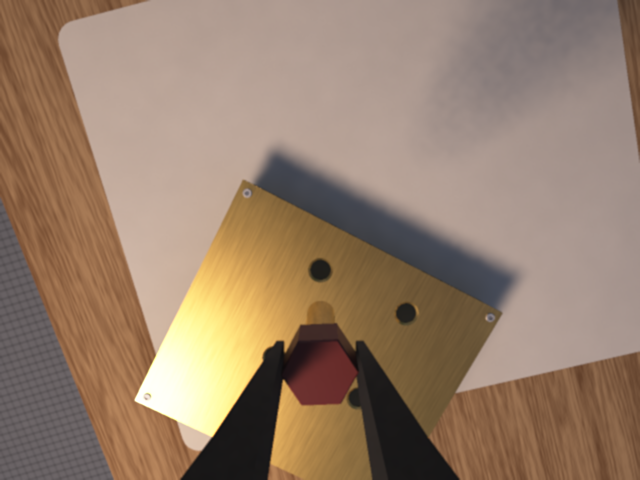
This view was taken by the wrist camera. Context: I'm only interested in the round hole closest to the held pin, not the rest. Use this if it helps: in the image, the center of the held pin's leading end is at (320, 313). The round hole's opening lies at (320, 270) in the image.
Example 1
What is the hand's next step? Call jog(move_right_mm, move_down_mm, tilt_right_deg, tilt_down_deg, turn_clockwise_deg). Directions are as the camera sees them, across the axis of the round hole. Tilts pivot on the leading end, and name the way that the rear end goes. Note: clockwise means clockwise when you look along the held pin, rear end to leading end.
jog(0.0, 0.4, 0, 0, 0)
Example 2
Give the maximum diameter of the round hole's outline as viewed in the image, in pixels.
21
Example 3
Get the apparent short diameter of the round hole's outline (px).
20
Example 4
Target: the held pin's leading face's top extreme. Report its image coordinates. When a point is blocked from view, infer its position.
(320, 302)
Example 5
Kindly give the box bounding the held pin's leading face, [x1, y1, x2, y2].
[309, 302, 332, 324]
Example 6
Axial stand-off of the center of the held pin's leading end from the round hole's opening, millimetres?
Can't tell exactly from nearly end-on: probably 67 to 95 mm. A side view would settle it.
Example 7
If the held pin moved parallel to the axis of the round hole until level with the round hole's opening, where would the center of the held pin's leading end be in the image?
(320, 269)
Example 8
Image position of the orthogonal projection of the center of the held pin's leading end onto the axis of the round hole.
(320, 314)
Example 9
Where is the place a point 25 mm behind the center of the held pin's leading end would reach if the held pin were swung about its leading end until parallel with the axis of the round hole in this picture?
(320, 335)
